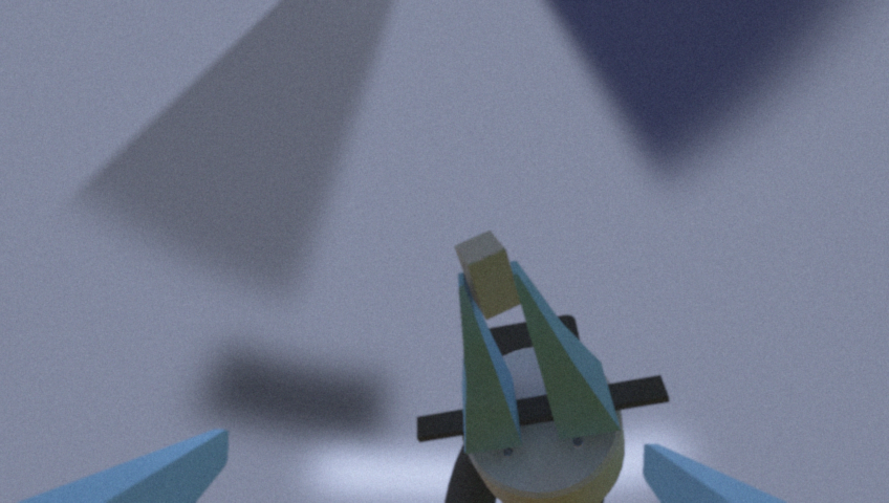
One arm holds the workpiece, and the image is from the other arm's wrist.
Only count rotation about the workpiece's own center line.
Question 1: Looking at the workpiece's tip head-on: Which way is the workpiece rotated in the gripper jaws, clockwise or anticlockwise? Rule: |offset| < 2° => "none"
Anticlockwise
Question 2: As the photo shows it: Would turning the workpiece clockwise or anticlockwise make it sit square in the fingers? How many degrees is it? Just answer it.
19° clockwise
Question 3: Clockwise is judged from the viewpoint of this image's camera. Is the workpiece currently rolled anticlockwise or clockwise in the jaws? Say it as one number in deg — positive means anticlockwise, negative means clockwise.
19
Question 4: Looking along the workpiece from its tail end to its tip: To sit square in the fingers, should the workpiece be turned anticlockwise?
Yes
